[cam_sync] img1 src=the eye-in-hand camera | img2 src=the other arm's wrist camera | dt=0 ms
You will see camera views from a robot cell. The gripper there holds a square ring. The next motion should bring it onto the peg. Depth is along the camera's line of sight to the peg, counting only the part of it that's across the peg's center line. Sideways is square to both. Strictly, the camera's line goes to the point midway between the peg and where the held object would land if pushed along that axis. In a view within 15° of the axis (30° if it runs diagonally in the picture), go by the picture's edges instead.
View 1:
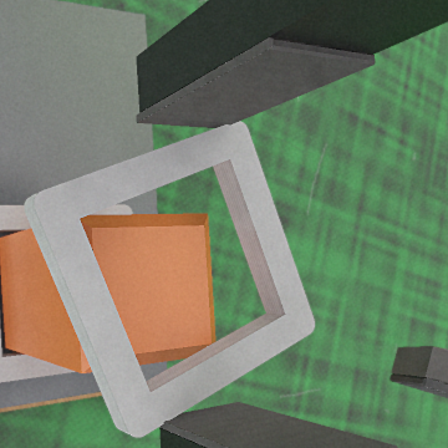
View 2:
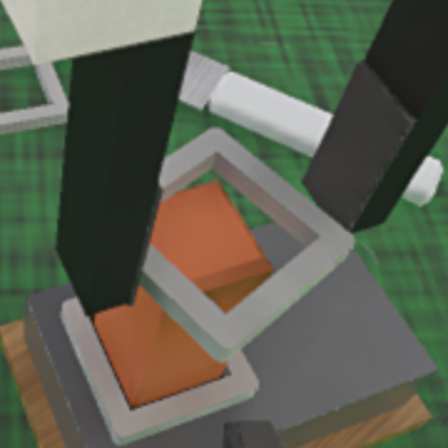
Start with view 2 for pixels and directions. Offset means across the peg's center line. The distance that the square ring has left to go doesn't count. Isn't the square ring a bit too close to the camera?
Yes
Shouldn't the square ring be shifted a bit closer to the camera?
No
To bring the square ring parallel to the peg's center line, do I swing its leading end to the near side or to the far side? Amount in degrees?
0 degrees
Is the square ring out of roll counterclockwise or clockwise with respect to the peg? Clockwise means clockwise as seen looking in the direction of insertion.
counterclockwise
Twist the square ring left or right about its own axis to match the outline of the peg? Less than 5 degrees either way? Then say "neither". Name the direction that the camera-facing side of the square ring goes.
left
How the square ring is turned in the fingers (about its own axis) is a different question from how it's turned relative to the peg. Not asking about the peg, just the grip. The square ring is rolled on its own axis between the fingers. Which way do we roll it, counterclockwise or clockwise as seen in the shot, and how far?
Clockwise, 20°
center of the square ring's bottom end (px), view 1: (175, 271)
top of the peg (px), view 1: (154, 288)
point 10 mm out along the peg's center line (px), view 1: (188, 288)
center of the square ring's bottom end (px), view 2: (215, 242)
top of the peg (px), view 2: (195, 231)
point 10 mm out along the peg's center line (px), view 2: (206, 197)
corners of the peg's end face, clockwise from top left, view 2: (130, 206), (215, 183), (262, 257), (172, 285)
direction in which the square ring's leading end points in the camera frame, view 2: [-0.07, 0.61, 0.79]
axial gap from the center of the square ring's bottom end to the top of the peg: 0 mm
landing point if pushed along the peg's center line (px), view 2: (215, 243)
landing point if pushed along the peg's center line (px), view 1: (174, 271)
